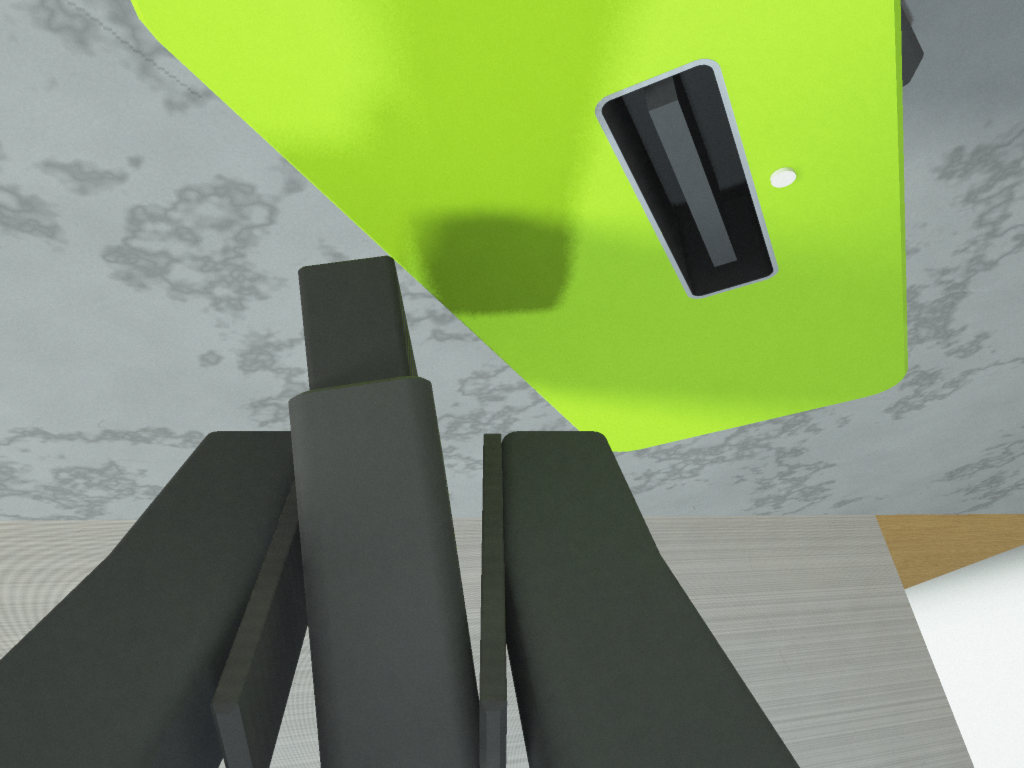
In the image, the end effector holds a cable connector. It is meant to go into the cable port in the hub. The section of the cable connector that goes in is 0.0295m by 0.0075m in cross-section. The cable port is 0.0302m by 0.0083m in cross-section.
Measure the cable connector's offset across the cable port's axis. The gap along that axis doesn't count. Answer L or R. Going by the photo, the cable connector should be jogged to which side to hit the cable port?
R

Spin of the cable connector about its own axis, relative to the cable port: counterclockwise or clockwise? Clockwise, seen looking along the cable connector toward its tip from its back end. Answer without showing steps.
Clockwise

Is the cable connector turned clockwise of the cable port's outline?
Yes.

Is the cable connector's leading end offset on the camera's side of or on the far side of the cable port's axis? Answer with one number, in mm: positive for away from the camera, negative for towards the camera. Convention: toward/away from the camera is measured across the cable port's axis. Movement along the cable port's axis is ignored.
9

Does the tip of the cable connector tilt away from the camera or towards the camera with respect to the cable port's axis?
Towards

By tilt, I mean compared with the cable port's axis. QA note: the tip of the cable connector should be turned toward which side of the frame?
Right

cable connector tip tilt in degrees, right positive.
-4.7

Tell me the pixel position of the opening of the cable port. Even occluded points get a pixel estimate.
[700, 203]

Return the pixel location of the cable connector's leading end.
[368, 330]

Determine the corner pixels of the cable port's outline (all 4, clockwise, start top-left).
[597, 104], [710, 59], [774, 274], [693, 297]

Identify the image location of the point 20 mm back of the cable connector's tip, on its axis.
[394, 540]

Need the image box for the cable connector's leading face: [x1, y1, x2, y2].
[295, 253, 418, 384]

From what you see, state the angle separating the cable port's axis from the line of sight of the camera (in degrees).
53.3

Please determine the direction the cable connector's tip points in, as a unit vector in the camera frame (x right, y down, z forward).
[-0.17, -0.94, 0.30]

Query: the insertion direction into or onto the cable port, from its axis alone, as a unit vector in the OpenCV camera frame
[-0.08, -0.89, 0.44]

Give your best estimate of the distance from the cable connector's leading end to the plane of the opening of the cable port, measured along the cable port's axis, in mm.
4

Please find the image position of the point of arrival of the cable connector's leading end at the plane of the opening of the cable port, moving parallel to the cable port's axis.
[368, 295]

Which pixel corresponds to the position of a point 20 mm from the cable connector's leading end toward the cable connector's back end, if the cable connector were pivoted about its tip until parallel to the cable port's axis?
[367, 536]

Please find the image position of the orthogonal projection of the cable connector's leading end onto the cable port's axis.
[709, 240]

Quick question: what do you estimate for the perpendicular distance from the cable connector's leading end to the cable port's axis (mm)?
32
